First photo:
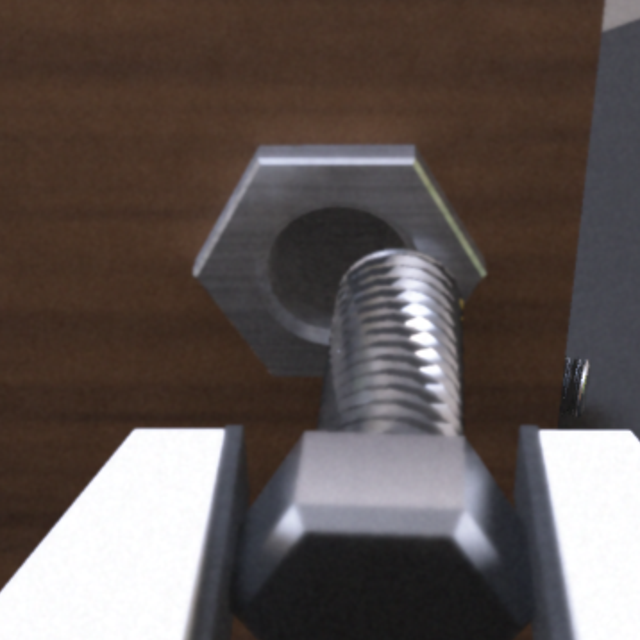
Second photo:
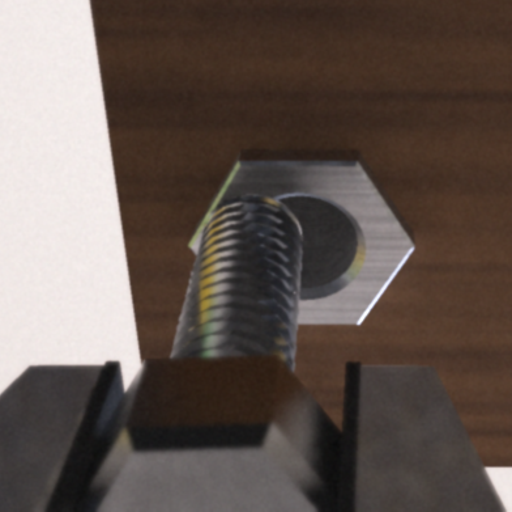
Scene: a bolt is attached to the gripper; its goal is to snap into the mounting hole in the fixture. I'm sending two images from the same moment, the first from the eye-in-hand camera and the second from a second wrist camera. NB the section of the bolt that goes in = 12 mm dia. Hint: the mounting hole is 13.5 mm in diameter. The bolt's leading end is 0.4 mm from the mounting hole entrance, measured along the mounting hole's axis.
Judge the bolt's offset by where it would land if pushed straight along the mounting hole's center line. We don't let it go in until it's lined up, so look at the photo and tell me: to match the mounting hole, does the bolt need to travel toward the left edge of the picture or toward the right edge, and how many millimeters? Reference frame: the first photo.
Toward the left edge, 5.6 mm
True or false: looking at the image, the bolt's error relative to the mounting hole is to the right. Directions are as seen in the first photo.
True
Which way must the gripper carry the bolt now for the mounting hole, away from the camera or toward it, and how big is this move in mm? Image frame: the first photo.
Toward the camera, 2.1 mm.
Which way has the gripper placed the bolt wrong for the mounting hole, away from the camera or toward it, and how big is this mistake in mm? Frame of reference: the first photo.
Away from the camera, 2.1 mm.
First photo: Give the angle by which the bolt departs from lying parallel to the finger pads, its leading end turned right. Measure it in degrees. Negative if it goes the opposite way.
+2.7
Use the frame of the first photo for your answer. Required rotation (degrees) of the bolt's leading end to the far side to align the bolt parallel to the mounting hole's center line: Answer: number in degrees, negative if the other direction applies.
+0.8
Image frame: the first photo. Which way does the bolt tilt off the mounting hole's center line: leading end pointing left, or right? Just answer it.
right
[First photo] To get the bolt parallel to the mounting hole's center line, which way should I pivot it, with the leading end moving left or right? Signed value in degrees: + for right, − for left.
-2.7
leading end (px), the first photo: (399, 299)
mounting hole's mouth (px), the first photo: (339, 276)
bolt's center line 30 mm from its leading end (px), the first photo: (384, 526)
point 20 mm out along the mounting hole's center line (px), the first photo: (331, 410)
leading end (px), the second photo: (253, 234)
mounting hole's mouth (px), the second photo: (301, 248)
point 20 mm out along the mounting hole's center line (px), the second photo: (283, 371)
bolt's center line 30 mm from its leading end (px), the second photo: (221, 436)
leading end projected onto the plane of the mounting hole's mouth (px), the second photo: (254, 232)
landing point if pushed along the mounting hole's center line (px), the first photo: (398, 297)
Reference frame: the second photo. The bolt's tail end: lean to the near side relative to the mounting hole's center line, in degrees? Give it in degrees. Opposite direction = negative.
+1.3
